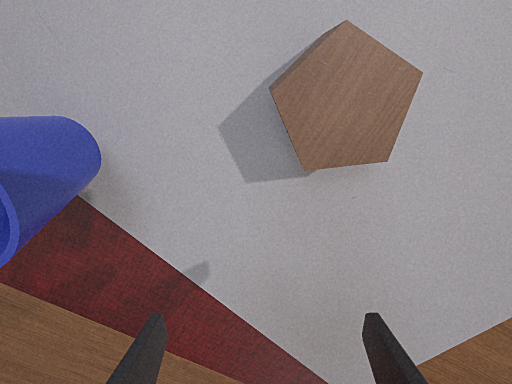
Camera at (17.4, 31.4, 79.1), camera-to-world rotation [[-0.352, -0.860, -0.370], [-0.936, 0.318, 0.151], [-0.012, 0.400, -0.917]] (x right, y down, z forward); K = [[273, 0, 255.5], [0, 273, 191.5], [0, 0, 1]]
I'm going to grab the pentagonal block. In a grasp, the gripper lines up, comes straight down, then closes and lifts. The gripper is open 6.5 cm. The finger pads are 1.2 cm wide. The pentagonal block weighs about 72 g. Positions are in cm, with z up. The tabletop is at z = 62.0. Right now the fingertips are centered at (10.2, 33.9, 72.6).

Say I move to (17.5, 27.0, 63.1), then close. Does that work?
No

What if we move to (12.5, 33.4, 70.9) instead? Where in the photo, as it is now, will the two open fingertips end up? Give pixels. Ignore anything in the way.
(164, 236) and (348, 234)

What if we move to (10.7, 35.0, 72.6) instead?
(129, 322) and (327, 321)
